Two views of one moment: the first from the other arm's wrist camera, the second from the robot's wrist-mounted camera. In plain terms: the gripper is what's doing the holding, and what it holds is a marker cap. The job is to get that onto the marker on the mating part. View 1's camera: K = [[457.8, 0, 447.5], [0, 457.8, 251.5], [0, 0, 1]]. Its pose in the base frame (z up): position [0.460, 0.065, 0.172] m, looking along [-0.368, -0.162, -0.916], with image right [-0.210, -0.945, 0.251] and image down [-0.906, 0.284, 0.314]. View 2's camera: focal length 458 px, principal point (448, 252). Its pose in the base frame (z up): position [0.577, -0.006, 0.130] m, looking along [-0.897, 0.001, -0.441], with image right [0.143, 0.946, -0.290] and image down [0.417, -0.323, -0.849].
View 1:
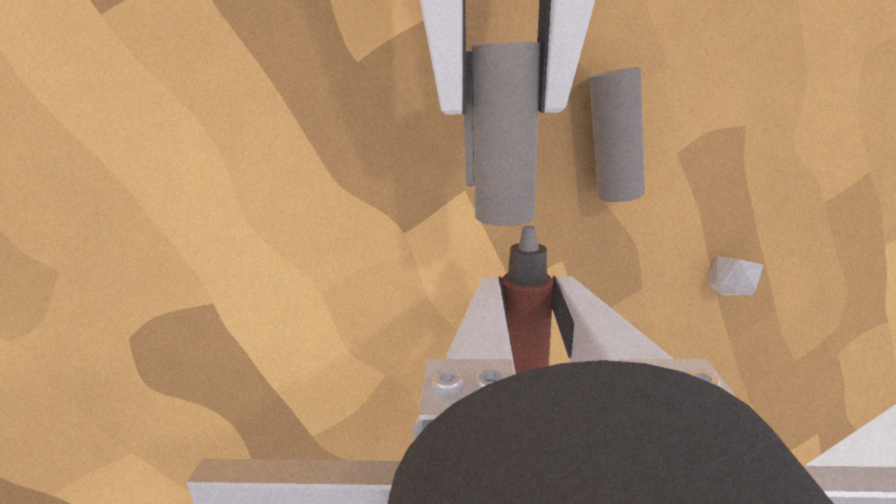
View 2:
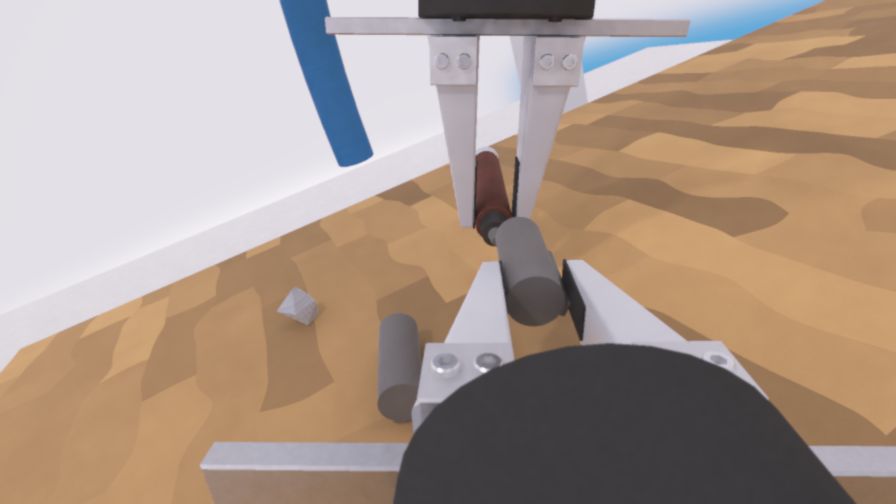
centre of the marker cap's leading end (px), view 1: (504, 217)
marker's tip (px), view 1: (529, 227)
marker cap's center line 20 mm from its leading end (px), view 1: (505, 150)
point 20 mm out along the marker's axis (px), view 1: (531, 163)
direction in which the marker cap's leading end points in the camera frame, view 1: [0.04, 0.93, 0.36]
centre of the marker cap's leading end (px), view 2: (518, 237)
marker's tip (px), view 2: (496, 241)
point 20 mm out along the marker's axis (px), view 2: (499, 264)
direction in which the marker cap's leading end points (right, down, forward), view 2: [0.03, -0.44, 0.90]
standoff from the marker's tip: 5 mm
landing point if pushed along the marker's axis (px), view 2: (516, 232)
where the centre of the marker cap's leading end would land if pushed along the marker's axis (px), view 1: (504, 231)
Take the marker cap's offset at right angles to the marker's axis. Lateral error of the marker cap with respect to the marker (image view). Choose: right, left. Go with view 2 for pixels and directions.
Right
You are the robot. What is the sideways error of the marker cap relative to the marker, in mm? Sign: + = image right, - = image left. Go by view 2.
+9 mm
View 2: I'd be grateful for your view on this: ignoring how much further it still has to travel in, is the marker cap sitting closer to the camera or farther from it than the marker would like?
closer
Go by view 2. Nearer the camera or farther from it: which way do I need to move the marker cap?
Farther from it.
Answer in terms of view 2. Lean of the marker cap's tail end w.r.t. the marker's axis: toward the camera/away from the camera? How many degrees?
toward, 0.6°
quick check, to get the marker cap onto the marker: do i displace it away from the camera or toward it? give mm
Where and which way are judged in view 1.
away from the camera, 5 mm
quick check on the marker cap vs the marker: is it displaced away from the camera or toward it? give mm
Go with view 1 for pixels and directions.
toward the camera, 5 mm
